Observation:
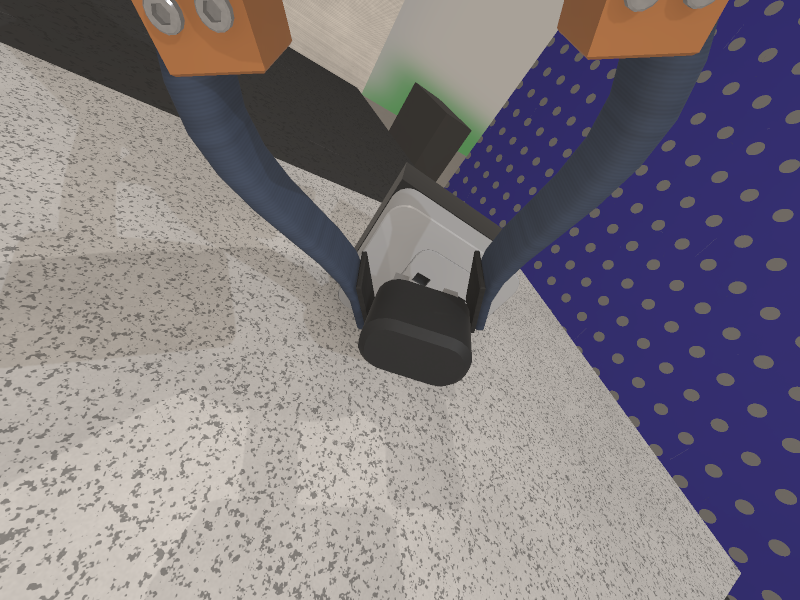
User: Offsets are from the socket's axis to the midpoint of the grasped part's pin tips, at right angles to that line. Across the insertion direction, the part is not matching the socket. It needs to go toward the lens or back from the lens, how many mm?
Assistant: Back from the lens, 13.2 mm.

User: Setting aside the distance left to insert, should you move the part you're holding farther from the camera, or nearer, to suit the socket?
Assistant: Farther

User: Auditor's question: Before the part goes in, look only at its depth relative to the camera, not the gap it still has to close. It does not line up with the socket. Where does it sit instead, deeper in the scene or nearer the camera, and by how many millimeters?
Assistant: Nearer the camera, 13.2 mm

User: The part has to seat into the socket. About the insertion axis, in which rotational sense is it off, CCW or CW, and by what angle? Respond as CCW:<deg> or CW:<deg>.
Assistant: CCW:17

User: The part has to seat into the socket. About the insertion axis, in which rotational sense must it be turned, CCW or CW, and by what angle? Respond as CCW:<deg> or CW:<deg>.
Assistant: CW:17

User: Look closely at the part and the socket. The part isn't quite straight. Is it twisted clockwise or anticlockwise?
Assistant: anticlockwise

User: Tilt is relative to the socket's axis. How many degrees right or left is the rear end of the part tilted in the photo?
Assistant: 3° left.

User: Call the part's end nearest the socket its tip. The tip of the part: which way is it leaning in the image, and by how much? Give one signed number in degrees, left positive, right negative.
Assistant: -3°

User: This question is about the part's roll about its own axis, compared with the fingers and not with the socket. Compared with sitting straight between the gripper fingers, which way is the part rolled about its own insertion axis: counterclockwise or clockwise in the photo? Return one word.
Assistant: clockwise

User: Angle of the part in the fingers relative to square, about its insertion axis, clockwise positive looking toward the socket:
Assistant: +17°

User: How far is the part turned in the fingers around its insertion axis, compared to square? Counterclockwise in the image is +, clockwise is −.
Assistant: -17°

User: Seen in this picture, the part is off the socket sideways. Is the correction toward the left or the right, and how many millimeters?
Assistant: Toward the right, 6.5 mm

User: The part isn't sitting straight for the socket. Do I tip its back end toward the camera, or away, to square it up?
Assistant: Away

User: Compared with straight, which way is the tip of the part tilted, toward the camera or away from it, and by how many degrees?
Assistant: Away from the camera, 4°
